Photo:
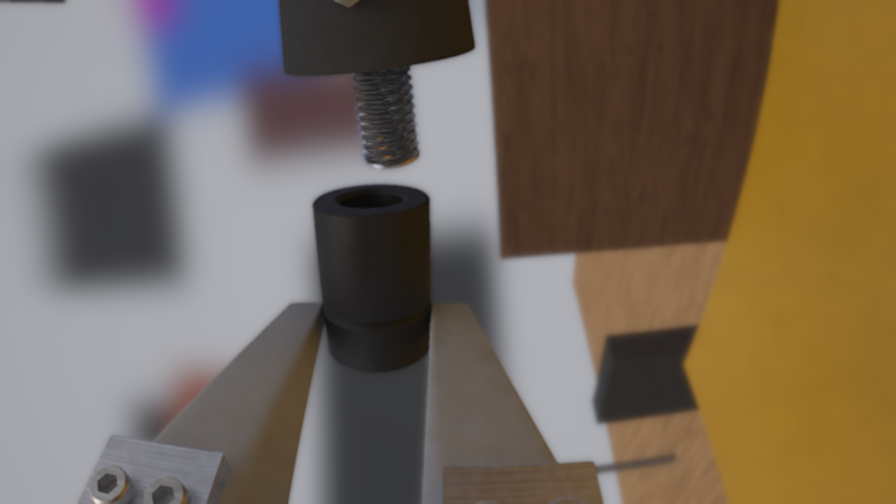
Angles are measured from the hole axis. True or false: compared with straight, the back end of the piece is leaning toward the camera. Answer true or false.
true

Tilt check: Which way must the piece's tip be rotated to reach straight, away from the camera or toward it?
The tip must be rotated 9° toward the camera.

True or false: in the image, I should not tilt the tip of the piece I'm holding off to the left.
False

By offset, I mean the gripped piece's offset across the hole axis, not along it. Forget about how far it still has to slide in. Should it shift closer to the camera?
No

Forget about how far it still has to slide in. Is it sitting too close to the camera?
Yes

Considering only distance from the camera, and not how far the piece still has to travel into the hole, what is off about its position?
It is too close to the camera

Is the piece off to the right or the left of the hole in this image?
The right

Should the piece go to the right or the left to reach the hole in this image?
The left
